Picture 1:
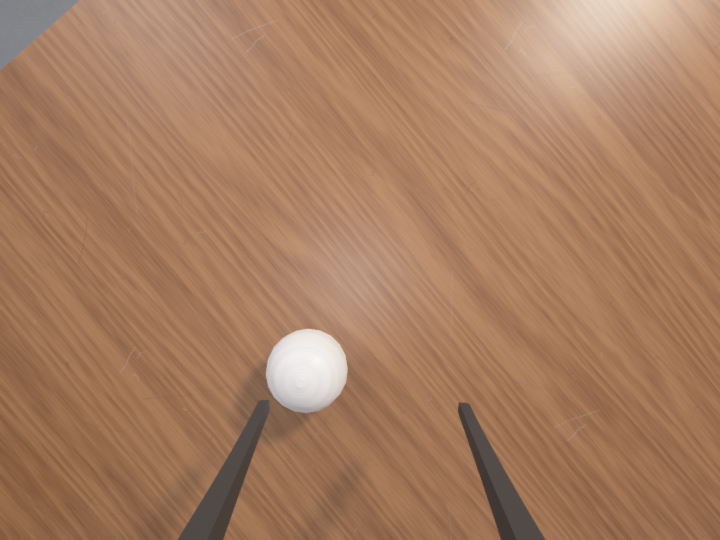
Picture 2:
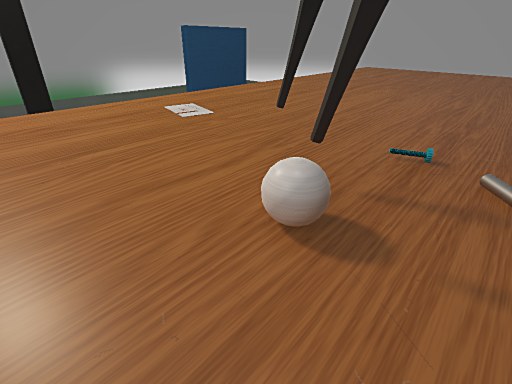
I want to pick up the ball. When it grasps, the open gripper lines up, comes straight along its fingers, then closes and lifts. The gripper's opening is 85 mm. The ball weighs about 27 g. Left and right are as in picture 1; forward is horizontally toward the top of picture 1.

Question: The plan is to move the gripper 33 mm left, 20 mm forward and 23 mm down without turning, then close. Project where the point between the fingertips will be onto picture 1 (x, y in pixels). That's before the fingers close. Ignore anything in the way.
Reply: (298, 349)

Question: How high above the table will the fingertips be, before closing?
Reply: 37 mm

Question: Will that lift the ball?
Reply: No

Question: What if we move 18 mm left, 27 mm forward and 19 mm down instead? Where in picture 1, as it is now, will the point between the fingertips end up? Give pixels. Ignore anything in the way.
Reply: (328, 336)

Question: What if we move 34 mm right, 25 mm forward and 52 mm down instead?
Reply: (422, 328)

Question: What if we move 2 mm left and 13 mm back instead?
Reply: (358, 433)

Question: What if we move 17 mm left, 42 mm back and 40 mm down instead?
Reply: (333, 451)

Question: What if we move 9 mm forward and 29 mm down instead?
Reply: (363, 367)

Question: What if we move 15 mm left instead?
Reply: (329, 405)

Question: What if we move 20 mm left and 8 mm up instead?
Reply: (317, 412)
